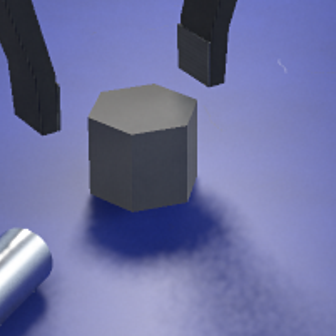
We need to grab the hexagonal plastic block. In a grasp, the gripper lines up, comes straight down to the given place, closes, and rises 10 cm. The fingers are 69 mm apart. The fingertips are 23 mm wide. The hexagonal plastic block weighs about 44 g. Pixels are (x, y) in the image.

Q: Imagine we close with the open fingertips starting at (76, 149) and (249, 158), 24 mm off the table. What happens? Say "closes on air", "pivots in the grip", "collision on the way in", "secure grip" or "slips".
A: secure grip
